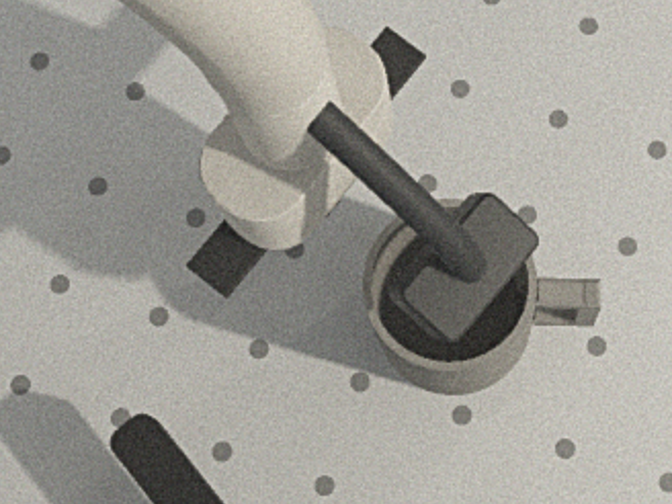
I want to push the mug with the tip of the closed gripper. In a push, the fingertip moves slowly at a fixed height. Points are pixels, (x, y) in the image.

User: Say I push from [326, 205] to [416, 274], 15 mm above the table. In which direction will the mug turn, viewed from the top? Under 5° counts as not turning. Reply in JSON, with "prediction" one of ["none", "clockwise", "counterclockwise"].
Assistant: {"prediction": "none"}
